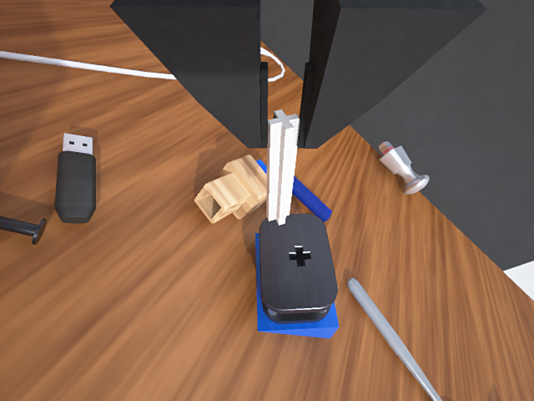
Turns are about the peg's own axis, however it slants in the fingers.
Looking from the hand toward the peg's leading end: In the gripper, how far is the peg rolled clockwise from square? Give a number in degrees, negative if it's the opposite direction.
-20
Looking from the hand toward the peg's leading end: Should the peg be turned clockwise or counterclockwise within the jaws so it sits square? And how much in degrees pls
Clockwise, 20°
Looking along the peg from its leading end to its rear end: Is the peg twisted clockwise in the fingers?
Yes
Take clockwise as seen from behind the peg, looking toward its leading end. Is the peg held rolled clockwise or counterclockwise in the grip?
Counterclockwise
